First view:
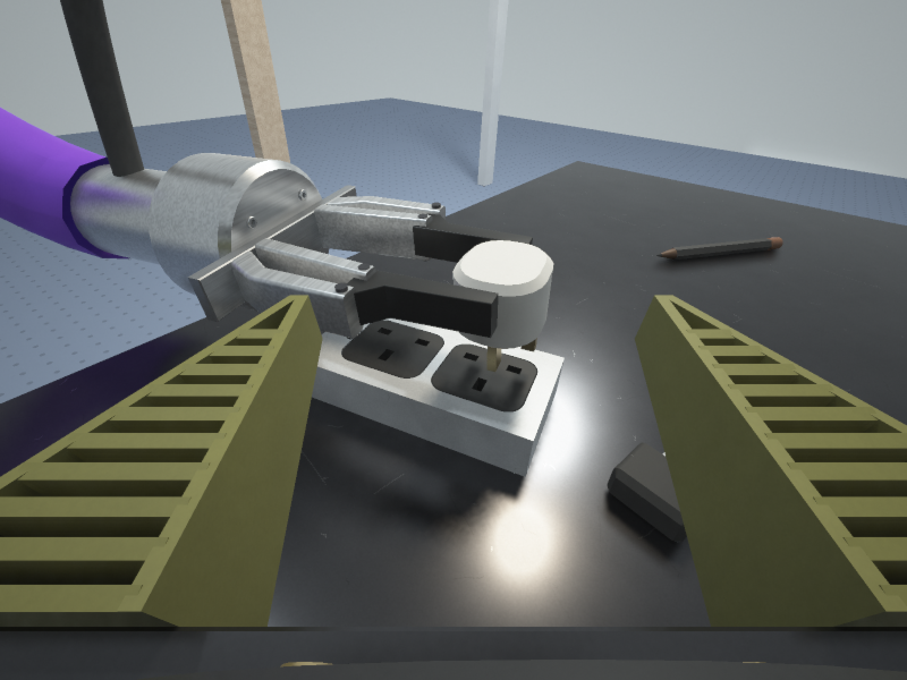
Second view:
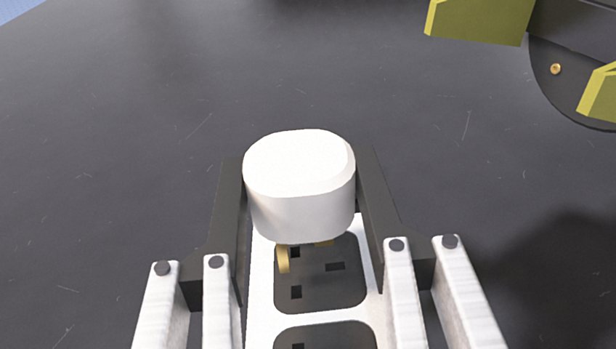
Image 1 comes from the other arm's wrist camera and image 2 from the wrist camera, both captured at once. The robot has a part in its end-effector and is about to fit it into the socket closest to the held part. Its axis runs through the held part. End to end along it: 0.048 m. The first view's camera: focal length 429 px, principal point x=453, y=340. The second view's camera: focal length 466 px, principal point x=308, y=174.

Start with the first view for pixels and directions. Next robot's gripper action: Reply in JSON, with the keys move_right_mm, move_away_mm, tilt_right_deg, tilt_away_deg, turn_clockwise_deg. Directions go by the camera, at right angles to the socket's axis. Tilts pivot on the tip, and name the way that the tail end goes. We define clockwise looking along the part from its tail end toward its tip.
{"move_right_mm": -5.3, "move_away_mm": -1.9, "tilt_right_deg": 3, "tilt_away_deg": 3, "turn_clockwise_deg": 1}
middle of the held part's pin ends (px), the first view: x=499, y=355
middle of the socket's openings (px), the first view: x=485, y=374
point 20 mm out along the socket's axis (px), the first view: x=489, y=340
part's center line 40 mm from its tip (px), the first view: x=503, y=279
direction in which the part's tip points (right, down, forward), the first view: [0.03, 0.78, 0.62]
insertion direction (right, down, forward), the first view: [-0.04, 0.81, 0.59]
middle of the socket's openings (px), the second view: x=317, y=268
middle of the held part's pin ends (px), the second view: x=306, y=244
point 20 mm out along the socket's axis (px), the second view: x=312, y=235
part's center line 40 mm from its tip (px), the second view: x=299, y=172
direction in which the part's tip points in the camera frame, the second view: [0.06, 0.76, 0.65]
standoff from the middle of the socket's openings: 10.5 mm
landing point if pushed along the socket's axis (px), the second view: x=309, y=261
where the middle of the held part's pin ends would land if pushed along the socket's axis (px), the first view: x=497, y=373
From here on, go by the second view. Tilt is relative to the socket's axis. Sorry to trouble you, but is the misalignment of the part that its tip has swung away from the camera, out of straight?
Yes
